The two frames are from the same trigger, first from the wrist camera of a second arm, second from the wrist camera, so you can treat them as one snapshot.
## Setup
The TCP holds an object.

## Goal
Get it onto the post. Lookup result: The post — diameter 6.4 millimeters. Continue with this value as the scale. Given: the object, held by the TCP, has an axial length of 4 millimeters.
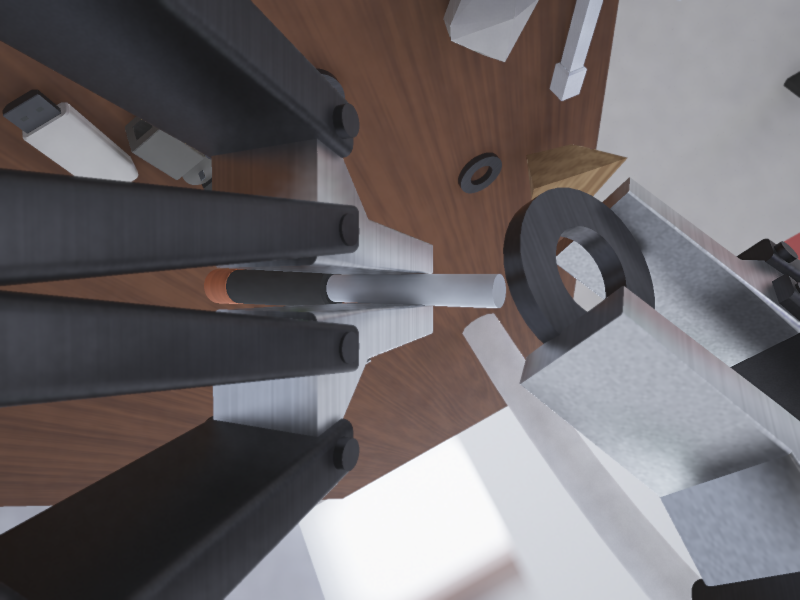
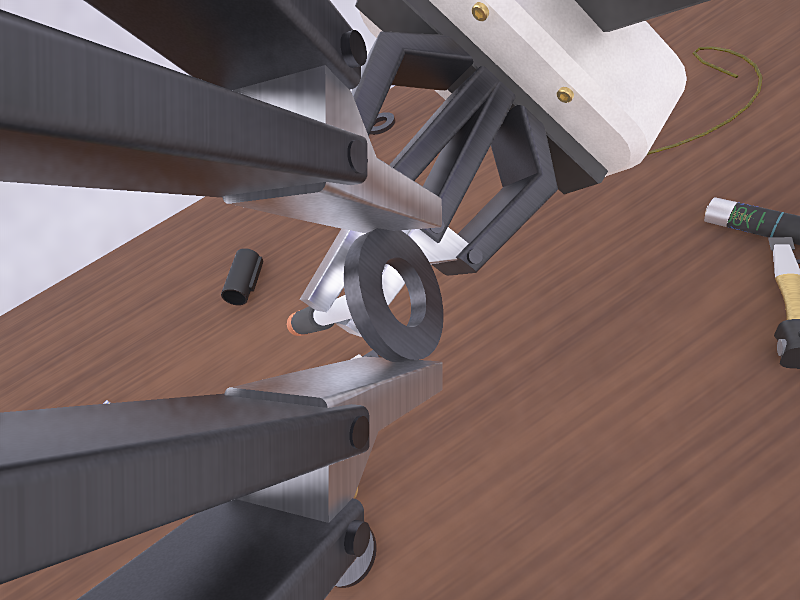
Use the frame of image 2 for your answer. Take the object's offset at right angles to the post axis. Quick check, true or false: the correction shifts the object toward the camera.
True
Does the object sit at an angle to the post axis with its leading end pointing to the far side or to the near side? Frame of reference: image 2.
Near side
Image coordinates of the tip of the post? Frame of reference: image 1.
(499, 291)
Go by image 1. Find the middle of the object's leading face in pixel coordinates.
(572, 279)
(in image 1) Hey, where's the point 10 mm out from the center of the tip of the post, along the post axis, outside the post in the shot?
(553, 292)
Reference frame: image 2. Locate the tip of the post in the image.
(360, 302)
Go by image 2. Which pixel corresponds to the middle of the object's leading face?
(389, 296)
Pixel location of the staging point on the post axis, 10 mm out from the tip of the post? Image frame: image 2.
(373, 297)
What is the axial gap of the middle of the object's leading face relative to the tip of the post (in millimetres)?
13.6
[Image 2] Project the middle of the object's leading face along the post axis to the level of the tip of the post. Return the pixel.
(370, 303)
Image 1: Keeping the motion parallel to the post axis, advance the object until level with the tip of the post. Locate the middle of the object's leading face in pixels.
(496, 279)
